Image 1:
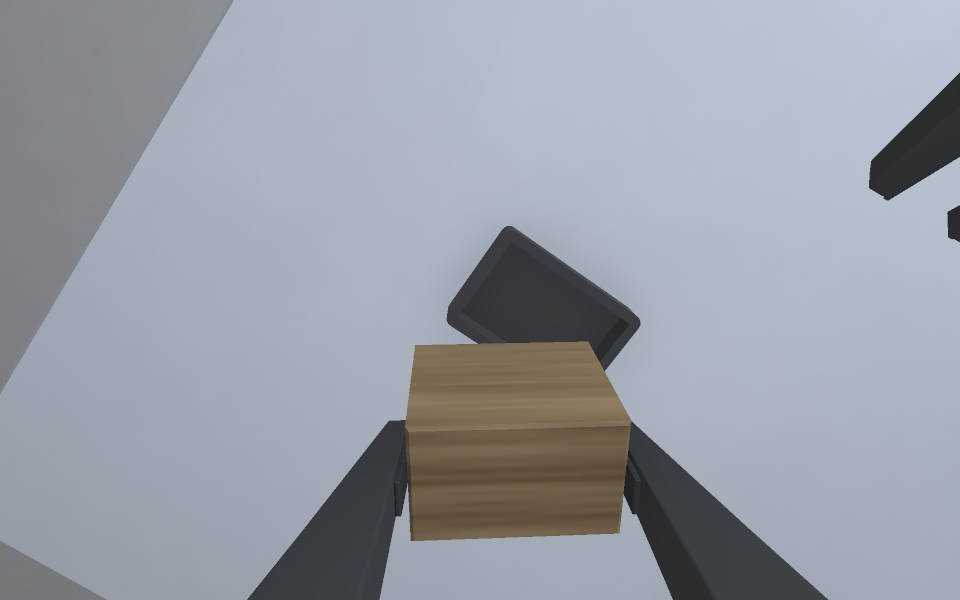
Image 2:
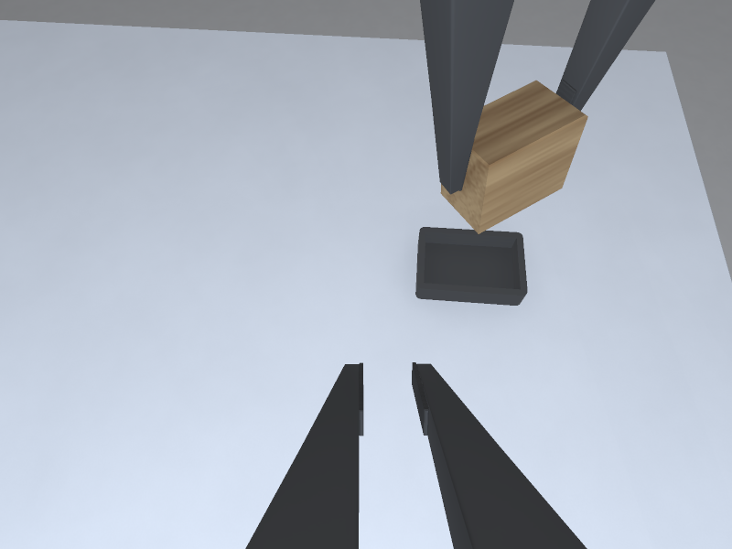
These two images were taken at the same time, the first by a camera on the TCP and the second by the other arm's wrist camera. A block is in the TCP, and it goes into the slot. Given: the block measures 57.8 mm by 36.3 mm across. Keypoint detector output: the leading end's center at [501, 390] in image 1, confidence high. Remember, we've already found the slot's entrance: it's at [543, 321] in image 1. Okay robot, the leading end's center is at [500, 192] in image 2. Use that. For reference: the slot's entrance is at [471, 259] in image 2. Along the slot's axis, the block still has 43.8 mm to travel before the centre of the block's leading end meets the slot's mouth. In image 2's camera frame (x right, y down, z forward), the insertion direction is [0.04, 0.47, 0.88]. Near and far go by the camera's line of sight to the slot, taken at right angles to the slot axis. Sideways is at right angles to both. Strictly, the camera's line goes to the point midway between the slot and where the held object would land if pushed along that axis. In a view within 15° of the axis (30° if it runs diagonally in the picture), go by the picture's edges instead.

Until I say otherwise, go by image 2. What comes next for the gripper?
Swing the block's back end 6° to the right, pivoting on its leading end. Twist it 35° clockwise, as seen from its back end. Move the block 2.6 mm to the left and 22.7 mm nearer to the camera. Then guide it straight in.
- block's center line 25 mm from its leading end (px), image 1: [508, 430]
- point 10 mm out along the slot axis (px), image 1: [546, 328]
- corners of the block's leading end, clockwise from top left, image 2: [443, 195], [519, 155], [559, 189], [478, 233]
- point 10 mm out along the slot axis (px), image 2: [474, 251]
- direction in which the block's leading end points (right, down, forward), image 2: [0.12, 0.53, 0.84]
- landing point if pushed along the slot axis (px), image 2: [484, 233]
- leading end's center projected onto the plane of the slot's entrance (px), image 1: [496, 348]
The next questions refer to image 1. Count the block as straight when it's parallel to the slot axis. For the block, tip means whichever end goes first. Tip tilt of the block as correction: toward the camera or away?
As correction, the tip should be tilted 6° away from the camera.
